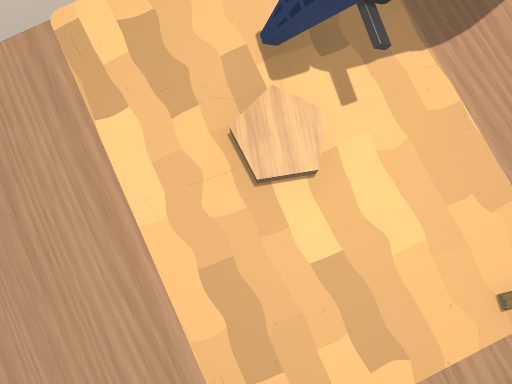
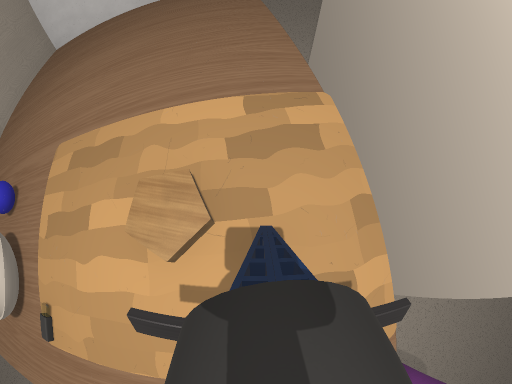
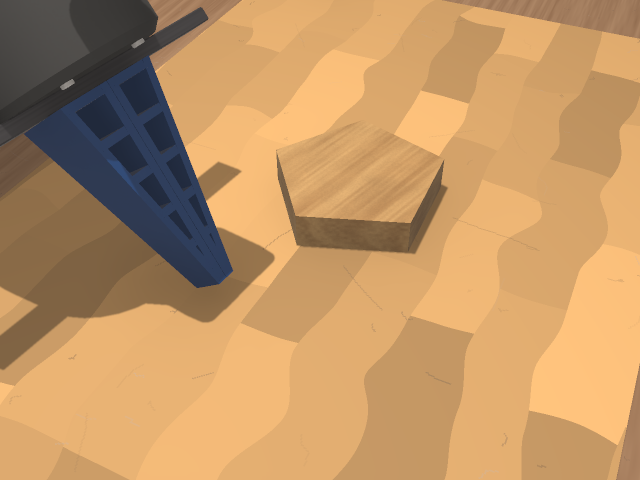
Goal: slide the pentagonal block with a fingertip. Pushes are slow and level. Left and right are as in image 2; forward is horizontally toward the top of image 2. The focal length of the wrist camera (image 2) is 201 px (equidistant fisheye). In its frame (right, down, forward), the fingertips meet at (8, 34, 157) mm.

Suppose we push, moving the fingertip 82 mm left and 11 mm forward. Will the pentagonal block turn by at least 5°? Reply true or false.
false

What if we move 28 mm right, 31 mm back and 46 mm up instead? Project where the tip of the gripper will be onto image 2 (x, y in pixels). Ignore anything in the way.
(320, 275)

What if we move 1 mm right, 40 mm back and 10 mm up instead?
(268, 286)

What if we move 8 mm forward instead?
(265, 225)
